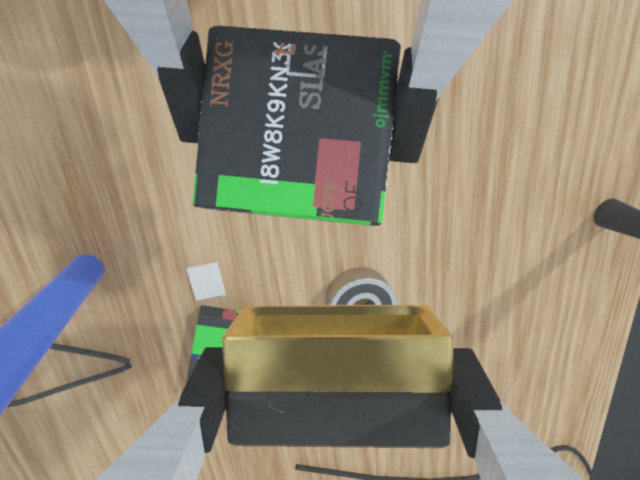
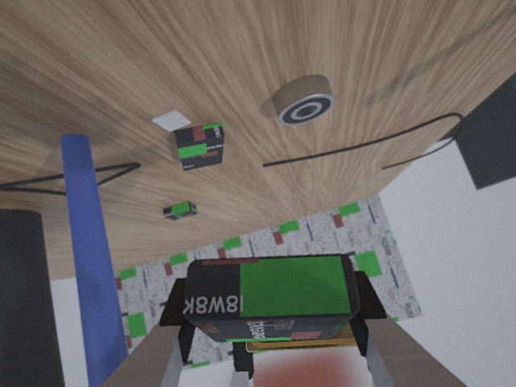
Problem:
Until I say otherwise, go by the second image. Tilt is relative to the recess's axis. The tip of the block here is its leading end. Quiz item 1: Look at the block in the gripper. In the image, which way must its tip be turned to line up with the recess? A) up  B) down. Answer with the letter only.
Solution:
A
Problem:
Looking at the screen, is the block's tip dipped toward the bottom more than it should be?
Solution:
Yes
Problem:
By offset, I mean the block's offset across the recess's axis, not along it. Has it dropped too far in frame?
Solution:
Yes
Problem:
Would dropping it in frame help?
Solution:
No
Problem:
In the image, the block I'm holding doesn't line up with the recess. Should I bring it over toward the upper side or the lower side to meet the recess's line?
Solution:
upper
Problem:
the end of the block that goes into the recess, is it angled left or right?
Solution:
left
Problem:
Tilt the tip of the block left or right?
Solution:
Right
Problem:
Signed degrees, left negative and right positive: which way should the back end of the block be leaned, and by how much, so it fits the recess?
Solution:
-6.2°
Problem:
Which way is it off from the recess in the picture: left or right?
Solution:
Left
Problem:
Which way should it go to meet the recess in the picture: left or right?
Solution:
Right
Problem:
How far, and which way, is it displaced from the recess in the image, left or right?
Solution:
9.6 mm left
